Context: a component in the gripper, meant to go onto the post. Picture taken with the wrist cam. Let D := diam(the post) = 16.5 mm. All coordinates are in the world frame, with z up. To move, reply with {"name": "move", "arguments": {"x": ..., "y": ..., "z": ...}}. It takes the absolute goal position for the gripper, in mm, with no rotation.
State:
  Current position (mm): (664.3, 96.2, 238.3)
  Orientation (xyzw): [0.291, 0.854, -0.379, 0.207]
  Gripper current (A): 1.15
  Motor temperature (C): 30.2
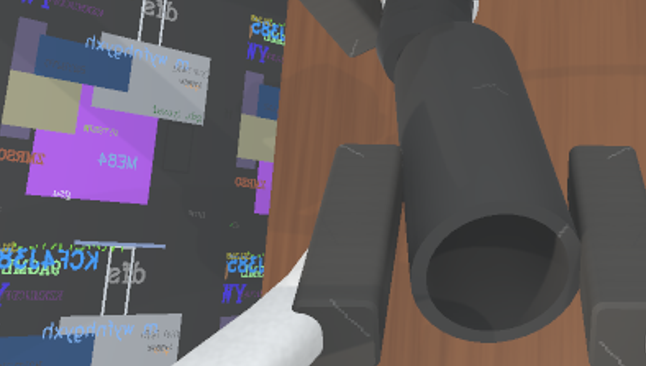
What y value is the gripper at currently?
96.2 mm
